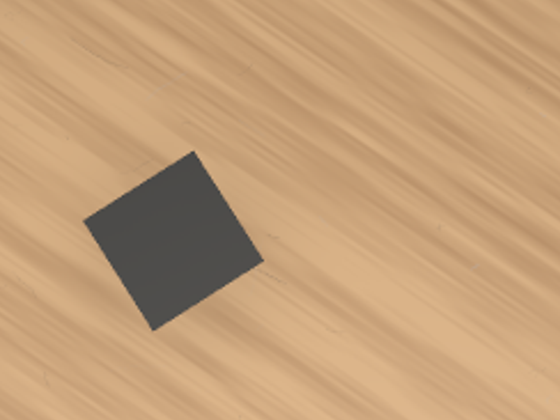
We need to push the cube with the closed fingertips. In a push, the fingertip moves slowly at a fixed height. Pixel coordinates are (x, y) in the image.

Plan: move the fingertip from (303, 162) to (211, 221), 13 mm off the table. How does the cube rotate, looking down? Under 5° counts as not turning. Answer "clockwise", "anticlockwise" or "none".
none
